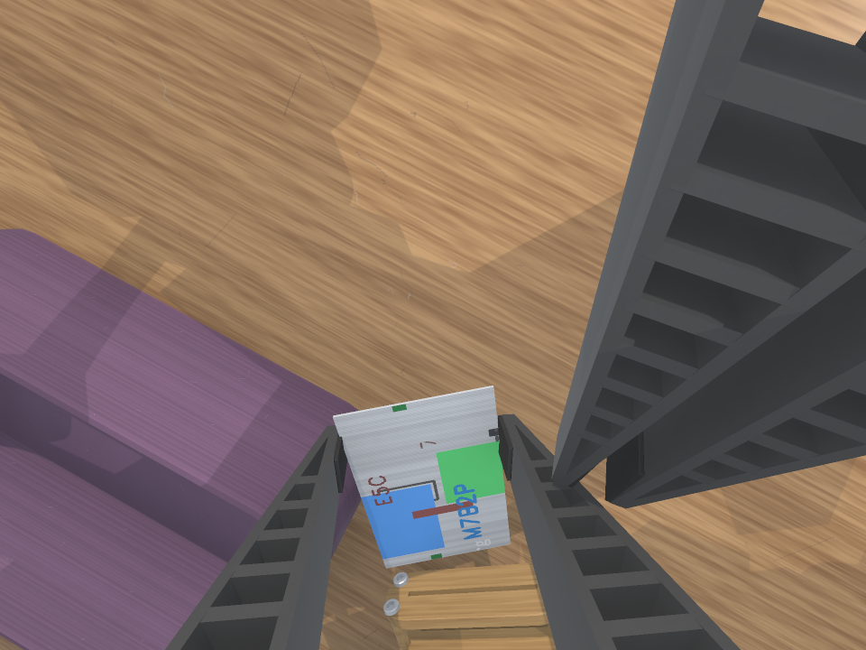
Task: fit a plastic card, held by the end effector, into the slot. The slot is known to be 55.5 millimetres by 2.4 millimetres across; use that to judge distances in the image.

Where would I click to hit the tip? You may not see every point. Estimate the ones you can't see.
(448, 555)
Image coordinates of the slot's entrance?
(470, 590)
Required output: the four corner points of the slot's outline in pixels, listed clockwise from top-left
(409, 591), (537, 584), (537, 589), (407, 596)
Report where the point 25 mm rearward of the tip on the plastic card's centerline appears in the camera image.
(439, 518)
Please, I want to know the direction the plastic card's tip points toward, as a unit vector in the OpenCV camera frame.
[0.15, 0.85, 0.50]
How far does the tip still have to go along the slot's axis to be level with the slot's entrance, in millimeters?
11.8 mm
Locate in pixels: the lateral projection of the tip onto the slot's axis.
(462, 567)
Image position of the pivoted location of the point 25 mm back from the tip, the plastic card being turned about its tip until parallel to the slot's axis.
(432, 505)
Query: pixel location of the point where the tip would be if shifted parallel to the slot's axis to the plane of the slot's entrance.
(455, 578)
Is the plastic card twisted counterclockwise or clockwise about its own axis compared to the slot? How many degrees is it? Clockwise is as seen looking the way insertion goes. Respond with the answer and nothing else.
counterclockwise, 15°
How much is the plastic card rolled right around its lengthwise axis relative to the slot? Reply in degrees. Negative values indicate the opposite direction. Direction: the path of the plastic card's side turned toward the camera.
+15
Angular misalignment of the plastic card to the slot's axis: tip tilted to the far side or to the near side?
far side
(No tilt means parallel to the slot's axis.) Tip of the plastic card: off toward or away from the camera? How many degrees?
Away, 18°
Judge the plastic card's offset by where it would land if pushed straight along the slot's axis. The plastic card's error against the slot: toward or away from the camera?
Away
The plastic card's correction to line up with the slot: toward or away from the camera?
Toward
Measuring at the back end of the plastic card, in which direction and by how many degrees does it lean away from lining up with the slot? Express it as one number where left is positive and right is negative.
-3°
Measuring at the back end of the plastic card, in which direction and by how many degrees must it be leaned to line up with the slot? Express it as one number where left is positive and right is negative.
+3°
